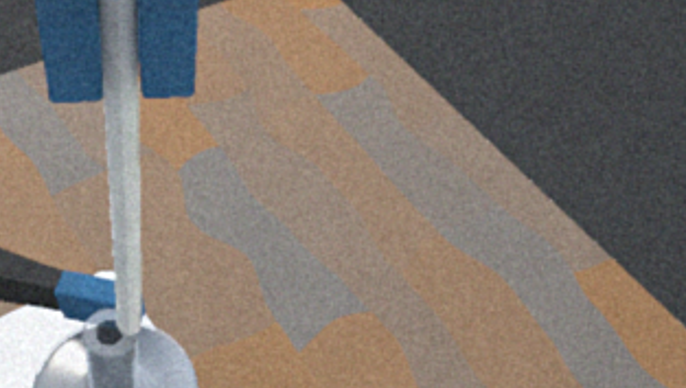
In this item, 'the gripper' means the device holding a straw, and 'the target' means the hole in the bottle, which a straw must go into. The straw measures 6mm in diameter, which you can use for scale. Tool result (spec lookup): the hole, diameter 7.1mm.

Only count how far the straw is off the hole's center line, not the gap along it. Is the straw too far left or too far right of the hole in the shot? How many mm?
Right, 5.1 mm
